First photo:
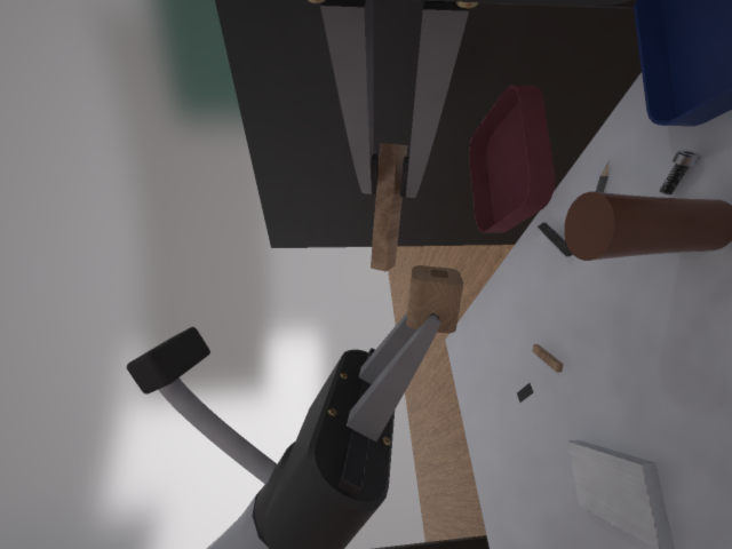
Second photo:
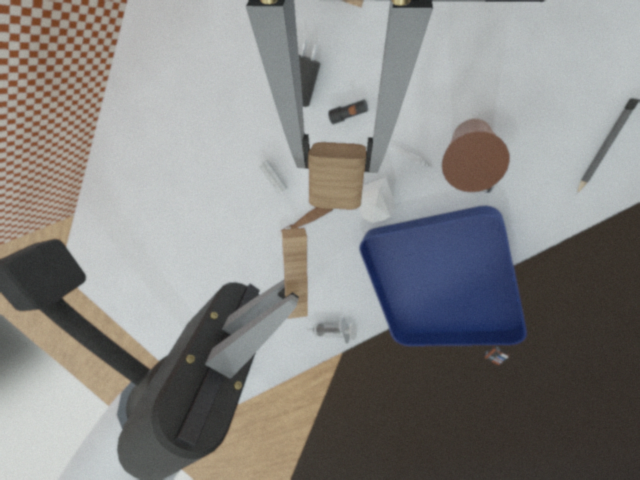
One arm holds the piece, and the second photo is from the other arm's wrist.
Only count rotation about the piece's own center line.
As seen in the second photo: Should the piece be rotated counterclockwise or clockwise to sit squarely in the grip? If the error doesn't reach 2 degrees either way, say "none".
Clockwise

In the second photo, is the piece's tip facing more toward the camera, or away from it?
Toward

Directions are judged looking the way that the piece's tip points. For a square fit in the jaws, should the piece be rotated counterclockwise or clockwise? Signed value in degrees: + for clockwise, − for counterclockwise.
-19
